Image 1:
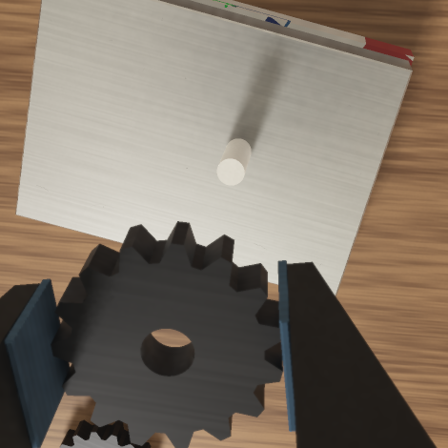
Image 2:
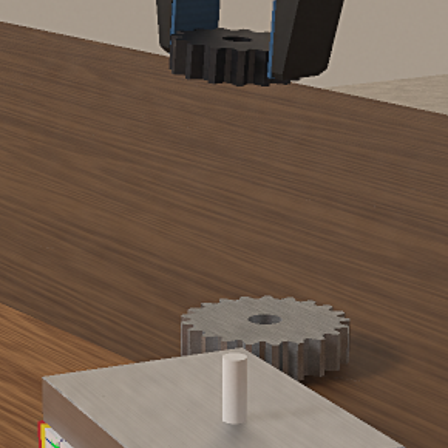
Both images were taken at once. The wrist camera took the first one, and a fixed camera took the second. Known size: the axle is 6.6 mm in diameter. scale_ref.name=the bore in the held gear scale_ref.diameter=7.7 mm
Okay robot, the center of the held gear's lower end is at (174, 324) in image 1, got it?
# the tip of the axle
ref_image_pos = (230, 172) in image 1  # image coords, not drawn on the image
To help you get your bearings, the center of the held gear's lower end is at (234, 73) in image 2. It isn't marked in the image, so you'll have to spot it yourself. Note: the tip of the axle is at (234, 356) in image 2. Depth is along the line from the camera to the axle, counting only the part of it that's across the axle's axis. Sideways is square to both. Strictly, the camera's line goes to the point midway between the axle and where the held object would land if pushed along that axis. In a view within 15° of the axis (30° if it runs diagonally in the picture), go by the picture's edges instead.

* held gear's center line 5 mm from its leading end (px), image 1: (170, 340)
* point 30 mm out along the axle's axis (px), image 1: (213, 218)
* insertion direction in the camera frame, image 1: [0.09, -0.45, 0.89]
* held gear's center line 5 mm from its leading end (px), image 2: (236, 53)
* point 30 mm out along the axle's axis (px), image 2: (234, 245)
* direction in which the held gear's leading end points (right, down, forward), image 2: [-0.05, 0.97, 0.24]
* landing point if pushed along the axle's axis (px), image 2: (234, 356)
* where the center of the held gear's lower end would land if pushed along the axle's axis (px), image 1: (230, 172)

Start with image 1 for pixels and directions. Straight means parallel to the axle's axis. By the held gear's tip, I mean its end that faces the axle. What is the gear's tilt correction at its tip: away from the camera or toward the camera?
The tip needs 2.9° toward the camera.

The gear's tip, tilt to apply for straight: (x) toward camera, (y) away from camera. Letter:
x

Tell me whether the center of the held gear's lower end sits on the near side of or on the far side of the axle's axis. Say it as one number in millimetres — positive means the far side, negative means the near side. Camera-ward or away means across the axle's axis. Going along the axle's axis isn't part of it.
+0.1

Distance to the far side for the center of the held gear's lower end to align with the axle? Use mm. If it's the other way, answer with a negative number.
-0.1

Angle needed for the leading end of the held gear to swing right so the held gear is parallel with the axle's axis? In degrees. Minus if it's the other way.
+3.4
